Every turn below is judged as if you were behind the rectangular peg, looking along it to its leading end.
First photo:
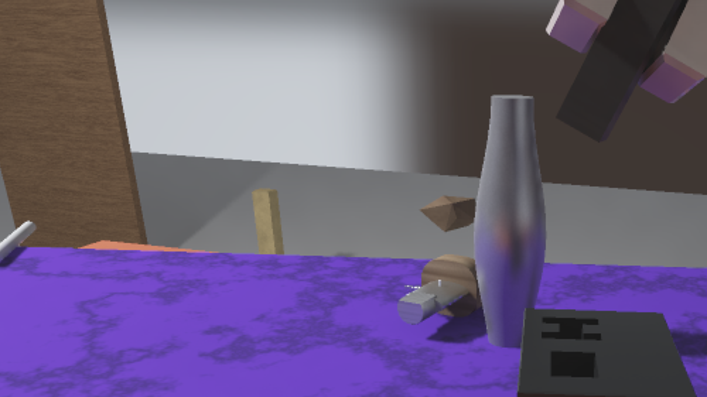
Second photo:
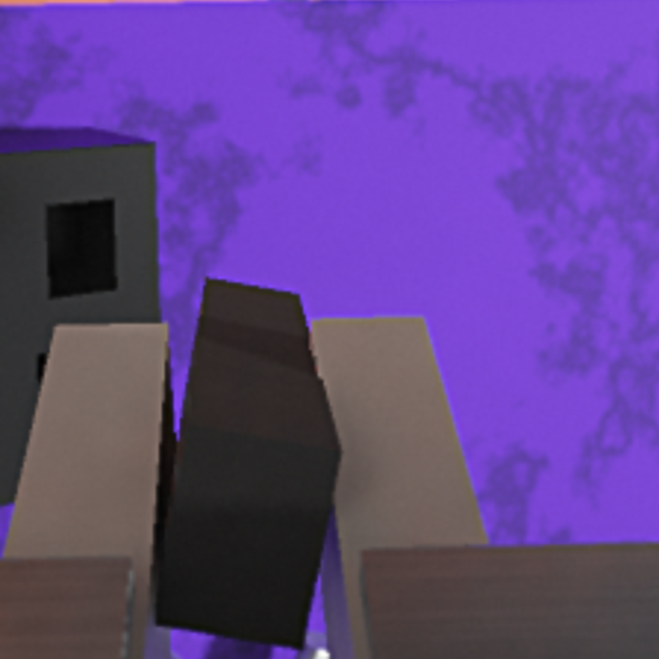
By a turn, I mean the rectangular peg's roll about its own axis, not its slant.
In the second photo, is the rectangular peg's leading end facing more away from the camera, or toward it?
away
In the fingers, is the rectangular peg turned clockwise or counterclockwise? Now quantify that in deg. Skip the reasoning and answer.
clockwise, 12 degrees
